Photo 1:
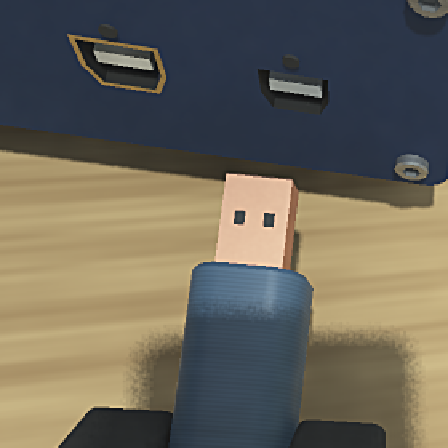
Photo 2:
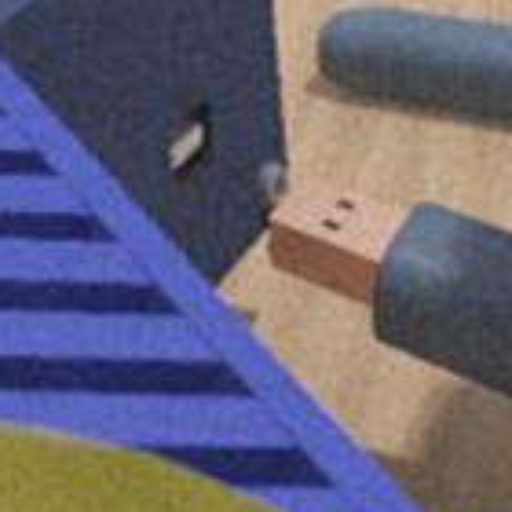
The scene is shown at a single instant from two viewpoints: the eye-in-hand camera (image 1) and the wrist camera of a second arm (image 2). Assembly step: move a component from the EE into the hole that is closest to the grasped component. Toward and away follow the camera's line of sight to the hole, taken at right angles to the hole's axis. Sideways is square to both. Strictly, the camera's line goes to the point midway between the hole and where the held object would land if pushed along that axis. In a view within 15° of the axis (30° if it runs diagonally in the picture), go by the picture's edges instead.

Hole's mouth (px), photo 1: (294, 93)
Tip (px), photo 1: (266, 185)
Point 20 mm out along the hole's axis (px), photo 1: (272, 232)
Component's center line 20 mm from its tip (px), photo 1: (247, 337)
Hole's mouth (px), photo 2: (193, 147)
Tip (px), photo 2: (283, 222)
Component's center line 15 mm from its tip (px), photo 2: (427, 279)
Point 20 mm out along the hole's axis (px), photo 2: (373, 185)
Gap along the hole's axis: 11.1 mm
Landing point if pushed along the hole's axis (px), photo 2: (186, 199)
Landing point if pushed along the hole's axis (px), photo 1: (278, 113)
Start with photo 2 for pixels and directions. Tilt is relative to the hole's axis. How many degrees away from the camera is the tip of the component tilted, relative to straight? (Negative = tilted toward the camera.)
-6.3°
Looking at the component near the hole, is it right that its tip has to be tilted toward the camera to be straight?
No
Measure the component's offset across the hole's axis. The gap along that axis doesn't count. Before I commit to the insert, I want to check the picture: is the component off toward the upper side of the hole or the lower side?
It's off toward the lower side in the picture.
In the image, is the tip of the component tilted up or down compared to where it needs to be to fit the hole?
up
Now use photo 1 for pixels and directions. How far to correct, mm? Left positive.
-1.6 mm
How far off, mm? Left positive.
1.6 mm
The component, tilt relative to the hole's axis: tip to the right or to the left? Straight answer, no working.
Left
